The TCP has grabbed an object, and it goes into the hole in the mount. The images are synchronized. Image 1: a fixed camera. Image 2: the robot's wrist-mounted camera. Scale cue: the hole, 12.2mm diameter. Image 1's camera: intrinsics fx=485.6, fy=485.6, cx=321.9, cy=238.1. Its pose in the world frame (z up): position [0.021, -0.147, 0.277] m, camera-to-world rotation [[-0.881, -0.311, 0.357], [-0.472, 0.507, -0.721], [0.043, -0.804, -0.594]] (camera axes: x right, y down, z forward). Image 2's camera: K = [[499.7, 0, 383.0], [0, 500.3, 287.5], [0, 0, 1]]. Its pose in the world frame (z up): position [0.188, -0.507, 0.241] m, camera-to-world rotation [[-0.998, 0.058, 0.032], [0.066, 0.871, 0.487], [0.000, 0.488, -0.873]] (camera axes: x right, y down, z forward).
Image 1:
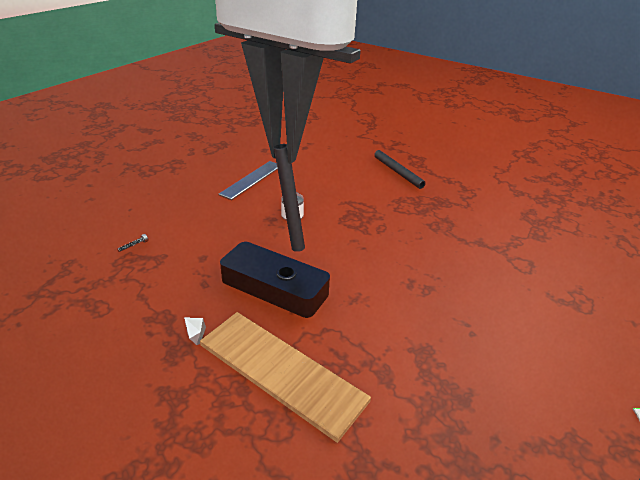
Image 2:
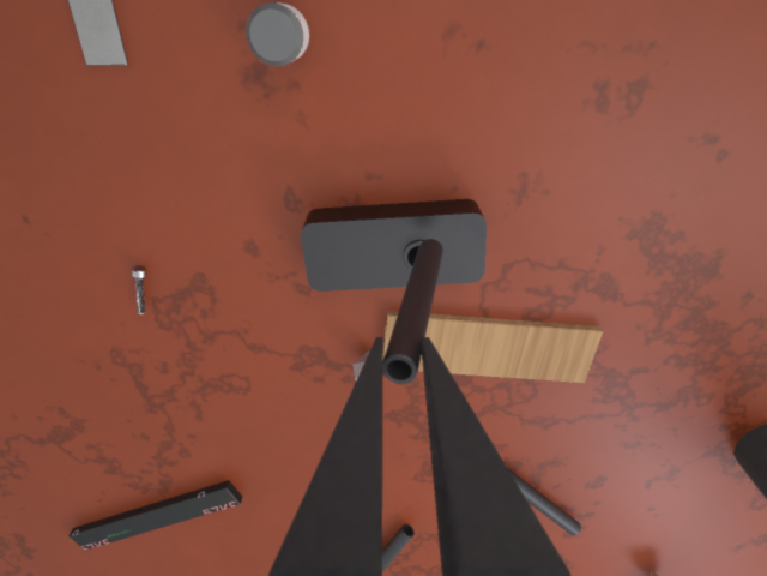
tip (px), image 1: (298, 248)
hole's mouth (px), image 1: (286, 271)
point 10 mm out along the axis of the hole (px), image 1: (286, 262)
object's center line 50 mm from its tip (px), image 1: (288, 191)
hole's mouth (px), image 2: (419, 256)
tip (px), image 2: (430, 250)
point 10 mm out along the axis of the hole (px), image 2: (421, 266)
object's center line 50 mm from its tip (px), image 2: (415, 308)
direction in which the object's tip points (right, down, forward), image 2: [0.19, -0.48, 0.86]
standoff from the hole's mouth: 1.82 cm
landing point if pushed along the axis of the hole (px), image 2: (427, 233)
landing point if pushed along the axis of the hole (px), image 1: (298, 265)
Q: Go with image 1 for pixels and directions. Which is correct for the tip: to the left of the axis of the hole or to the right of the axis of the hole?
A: right
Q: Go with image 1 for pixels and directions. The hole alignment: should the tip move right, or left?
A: left
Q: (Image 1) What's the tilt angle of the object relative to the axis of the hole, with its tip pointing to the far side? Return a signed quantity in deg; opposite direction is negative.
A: -6.3
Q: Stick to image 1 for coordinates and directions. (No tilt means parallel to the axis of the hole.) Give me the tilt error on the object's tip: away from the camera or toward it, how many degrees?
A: Toward the camera, 6.3°
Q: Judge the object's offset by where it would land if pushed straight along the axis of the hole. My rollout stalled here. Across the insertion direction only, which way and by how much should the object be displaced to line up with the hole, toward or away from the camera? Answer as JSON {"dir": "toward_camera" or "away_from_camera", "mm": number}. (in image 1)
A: {"dir": "toward_camera", "mm": 8.0}
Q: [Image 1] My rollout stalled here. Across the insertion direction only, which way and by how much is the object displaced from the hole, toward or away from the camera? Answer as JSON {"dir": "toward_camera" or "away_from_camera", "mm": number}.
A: {"dir": "away_from_camera", "mm": 8.0}
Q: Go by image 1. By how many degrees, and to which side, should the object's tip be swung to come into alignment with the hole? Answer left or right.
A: 8.9 degrees, left
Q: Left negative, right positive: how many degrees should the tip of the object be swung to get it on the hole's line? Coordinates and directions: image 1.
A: -8.9°
